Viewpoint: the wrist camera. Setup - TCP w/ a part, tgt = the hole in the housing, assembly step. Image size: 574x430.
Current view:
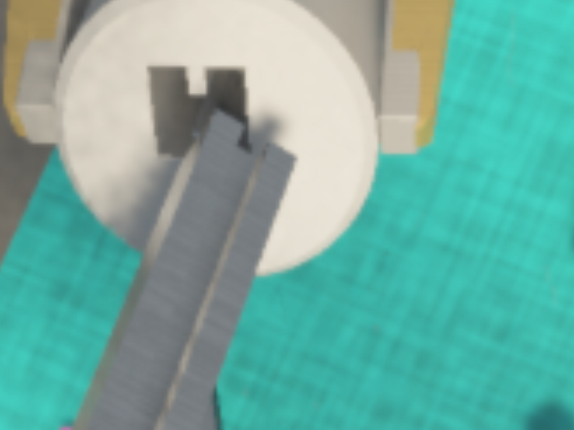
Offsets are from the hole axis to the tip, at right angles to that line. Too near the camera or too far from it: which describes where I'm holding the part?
Too near the camera.
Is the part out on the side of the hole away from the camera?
No
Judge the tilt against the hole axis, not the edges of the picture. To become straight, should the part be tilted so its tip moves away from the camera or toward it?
It should be tilted so its tip moves away from the camera.
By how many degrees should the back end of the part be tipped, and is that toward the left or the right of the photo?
4°, toward the right.
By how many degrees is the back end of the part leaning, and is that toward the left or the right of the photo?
4°, toward the left.
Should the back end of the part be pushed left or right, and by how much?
Right, 4°
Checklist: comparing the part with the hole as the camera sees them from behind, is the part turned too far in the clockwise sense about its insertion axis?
Yes
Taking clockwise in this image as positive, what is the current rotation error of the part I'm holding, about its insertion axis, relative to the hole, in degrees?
+32°
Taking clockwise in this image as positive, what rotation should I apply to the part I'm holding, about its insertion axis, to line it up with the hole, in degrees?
-32°
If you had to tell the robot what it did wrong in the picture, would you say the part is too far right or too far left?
I'd say it's too far right.
